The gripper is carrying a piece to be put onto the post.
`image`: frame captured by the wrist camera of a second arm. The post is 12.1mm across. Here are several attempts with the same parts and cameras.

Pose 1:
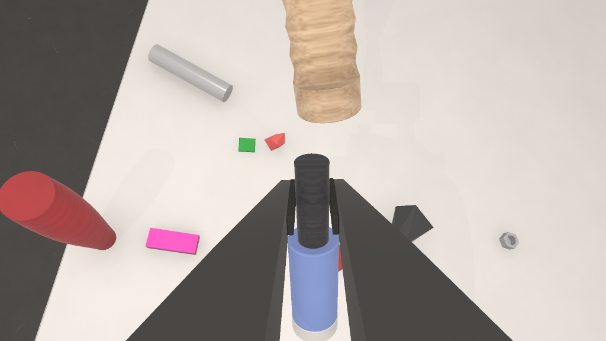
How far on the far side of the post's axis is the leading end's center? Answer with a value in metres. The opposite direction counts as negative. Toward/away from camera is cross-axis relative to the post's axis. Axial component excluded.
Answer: -0.0005

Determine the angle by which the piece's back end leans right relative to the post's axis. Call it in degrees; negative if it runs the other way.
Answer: -6

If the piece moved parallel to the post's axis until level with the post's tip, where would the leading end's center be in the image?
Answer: [328, 162]

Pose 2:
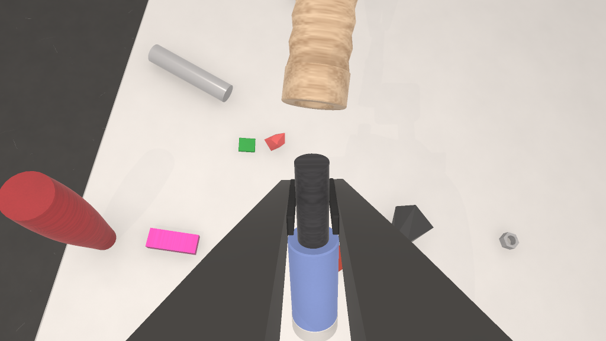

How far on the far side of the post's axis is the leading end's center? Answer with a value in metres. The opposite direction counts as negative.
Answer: -0.0025

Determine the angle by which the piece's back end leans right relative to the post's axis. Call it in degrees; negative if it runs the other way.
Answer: 8

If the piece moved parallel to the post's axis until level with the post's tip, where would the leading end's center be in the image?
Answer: [314, 165]

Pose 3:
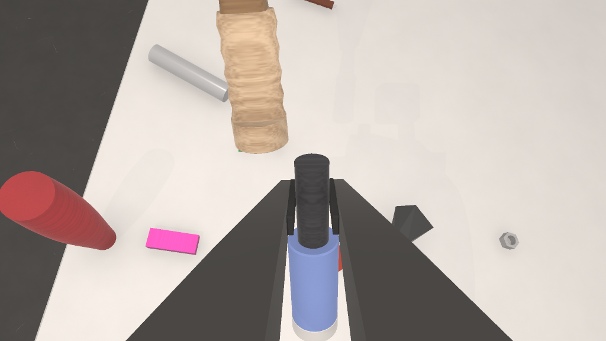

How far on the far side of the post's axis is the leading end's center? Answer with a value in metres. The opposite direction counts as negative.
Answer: 0.0170

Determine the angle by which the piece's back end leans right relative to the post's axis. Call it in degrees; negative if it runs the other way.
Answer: -2

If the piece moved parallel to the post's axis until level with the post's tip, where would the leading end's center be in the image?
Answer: [262, 142]

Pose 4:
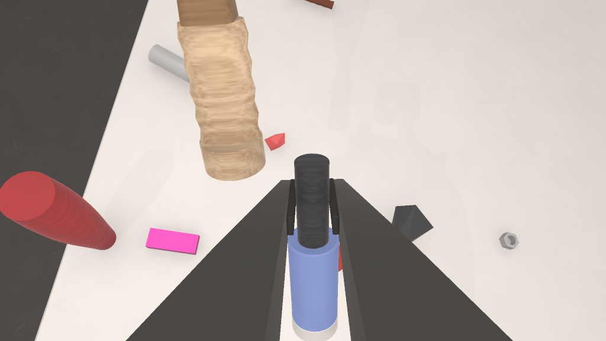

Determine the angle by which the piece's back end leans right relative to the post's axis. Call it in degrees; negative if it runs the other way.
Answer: -2

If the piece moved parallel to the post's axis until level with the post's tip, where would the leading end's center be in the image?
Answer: [236, 166]
